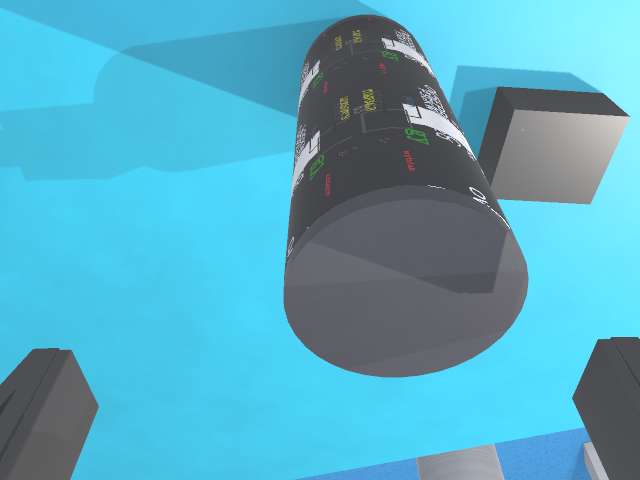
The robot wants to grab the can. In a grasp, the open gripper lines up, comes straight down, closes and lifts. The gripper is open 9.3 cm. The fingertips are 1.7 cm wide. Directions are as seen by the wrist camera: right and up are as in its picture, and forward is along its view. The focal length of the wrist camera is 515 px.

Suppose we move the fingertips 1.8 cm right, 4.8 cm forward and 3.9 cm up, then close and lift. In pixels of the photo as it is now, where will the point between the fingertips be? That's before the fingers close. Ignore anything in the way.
[392, 190]

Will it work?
Yes
